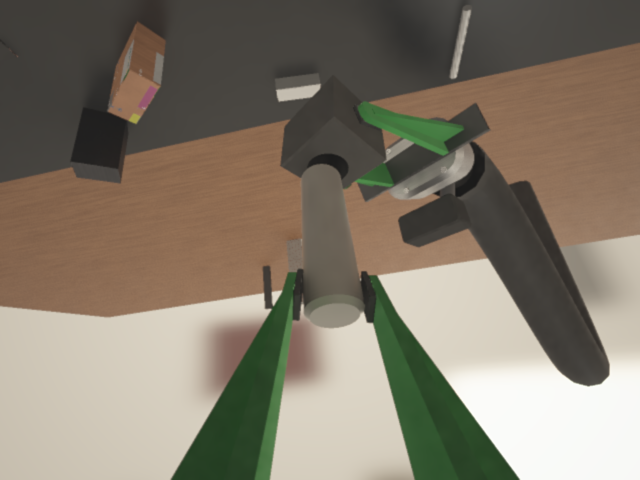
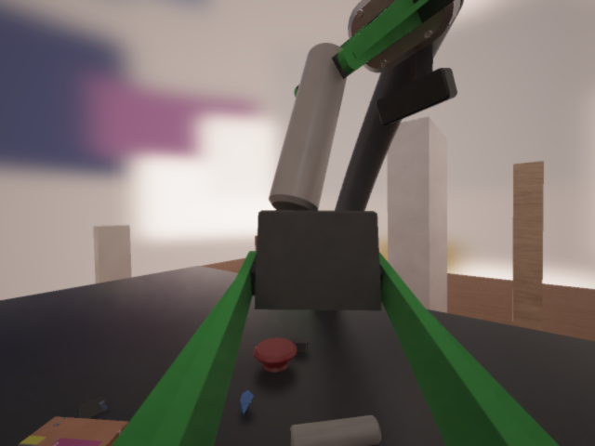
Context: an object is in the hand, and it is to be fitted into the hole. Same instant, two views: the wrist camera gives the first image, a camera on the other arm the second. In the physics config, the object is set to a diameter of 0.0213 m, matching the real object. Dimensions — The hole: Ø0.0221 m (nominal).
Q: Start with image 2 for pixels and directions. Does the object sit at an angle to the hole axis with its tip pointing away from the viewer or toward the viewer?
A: toward

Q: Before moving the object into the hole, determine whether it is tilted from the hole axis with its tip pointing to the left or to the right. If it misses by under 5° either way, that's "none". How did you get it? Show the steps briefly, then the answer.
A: Tip at [291, 209]
50 mm back along its center line: [316, 109]
If it were straight, that would be at [293, 99]
The difference has a component of 23.4 px to the right
At about 2.2 px/mm, that's 23.4 / 2.2 = 10.6 mm
Its tail end leans asin(10.6 / 50) = 12° that way, so its tip points to the left
So: left

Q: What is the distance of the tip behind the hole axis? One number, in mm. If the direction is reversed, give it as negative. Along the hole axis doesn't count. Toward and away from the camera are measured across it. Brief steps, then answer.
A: Image 2: tip at [291, 209], hole at [303, 219]
Image 1: tip at [320, 179], hole at [327, 169]
Let g be the gap along the axis, d the offset away from image 2's camera, and s the offset to the right in image 2
s ≈ -4.9 mm
In image 2 it looks 4.0 mm out along the axis: 0.98 g - 0.18 d = 4.0
In image 1 it looks -3.8 mm across the axis (right is positive): -0.72 d + 0.69 s = -3.8
Solving: g = 4.2 mm, d = 0.6 mm
So: +0.6

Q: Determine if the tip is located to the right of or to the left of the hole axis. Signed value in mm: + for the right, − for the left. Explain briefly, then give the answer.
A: Tip at [291, 209], hole at [303, 219]
Gap along the axis ≈ 4.2 mm
Pushed straight in, it lands at [291, 219]
Its miss has a component of 12.0 px to the left
Scale that way ≈ 2.45 px/mm
Offset = 12.0 / 2.45 = 4.9 mm
So: -4.9
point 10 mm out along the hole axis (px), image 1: [327, 183]
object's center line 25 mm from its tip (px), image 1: [323, 210]
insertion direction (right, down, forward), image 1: [0.01, -0.86, 0.50]
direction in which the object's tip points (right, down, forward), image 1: [-0.06, -0.73, 0.68]
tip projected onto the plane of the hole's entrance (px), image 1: [320, 173]
